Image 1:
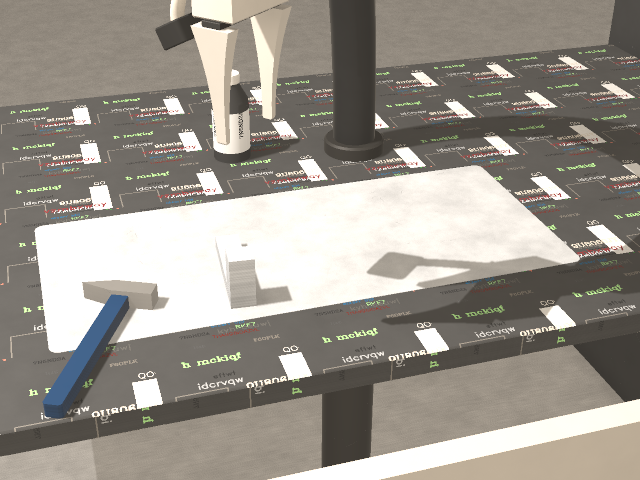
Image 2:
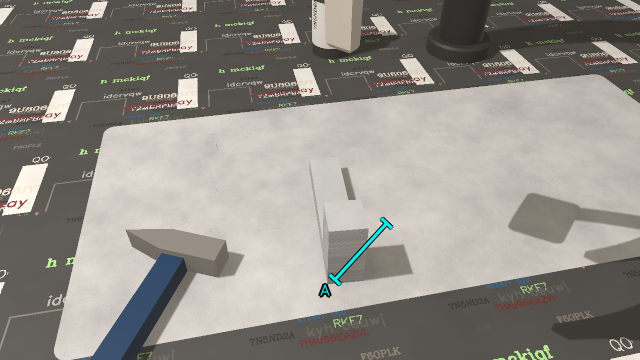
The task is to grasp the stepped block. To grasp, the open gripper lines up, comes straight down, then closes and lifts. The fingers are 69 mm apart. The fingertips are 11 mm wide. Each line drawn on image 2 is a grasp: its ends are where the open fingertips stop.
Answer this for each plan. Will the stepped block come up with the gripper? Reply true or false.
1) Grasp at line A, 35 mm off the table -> false
